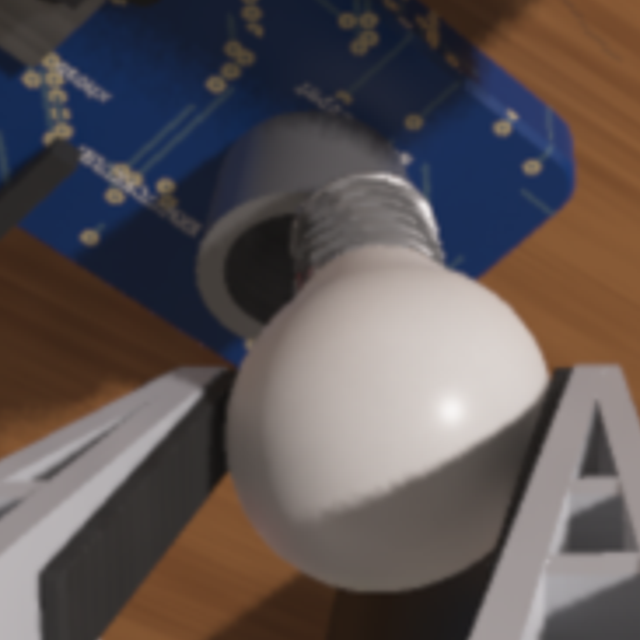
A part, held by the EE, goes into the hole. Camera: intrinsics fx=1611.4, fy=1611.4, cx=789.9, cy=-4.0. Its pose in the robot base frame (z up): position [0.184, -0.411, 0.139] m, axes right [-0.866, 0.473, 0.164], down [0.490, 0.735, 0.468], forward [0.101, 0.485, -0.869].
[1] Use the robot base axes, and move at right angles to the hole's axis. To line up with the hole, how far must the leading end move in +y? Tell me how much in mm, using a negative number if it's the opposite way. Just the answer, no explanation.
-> 2.3
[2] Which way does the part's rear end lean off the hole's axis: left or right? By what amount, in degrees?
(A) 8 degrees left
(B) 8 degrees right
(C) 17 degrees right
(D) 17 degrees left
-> B
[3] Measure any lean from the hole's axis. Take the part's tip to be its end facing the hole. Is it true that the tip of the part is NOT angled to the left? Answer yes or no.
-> no
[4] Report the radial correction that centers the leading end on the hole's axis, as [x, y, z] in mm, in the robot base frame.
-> [8.4, 2.3, 0.0]
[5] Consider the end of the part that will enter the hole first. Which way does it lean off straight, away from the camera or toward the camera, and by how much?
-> Away from the camera, 5°
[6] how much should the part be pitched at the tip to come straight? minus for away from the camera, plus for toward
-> +5°
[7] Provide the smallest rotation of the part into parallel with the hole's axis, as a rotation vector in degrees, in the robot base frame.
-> [2, 9, 0]
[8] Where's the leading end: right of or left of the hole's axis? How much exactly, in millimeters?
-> right, 4.6 mm
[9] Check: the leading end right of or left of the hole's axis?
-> right
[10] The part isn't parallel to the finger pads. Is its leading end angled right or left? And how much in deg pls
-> left, 17 degrees
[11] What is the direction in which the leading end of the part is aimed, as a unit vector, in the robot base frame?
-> [0.16, -0.03, -0.99]
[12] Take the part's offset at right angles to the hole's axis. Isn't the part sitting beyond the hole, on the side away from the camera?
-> No
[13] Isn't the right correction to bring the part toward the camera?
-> No
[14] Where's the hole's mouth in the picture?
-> (300, 273)
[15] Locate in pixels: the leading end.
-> (362, 229)
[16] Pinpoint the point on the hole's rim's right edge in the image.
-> (376, 280)
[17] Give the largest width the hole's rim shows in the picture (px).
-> 154 px
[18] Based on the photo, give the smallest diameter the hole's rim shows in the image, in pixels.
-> 118 px
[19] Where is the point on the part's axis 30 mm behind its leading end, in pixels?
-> (399, 462)
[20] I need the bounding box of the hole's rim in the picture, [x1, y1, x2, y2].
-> [223, 213, 376, 331]
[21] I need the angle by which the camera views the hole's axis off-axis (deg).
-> 38 degrees
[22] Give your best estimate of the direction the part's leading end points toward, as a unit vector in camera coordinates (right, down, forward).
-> [-0.31, -0.41, 0.86]
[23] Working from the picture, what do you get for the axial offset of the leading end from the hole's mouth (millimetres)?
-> 2.9 mm
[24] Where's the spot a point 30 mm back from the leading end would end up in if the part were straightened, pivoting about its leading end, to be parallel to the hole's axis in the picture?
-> (333, 490)
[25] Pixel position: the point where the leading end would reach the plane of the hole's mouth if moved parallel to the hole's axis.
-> (364, 209)
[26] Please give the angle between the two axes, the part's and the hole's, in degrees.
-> 9 degrees
